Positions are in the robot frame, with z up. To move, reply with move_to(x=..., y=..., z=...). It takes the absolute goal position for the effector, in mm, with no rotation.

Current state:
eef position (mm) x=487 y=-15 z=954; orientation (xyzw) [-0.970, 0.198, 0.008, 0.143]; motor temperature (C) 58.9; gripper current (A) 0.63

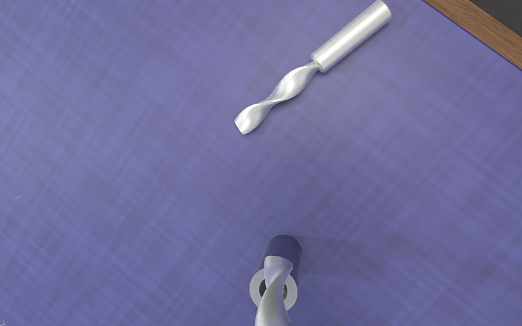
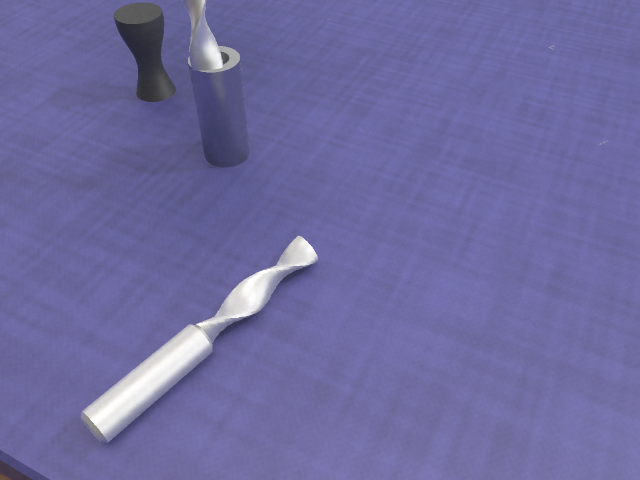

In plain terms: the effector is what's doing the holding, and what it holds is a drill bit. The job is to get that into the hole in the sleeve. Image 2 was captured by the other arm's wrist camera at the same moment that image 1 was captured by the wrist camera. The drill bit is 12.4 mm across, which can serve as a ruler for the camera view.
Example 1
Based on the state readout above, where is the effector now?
x=487 y=-15 z=954

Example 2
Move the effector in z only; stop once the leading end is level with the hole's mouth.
move_to(x=487, y=-15, z=950)

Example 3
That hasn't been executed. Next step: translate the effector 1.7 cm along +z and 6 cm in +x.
move_to(x=547, y=-15, z=971)
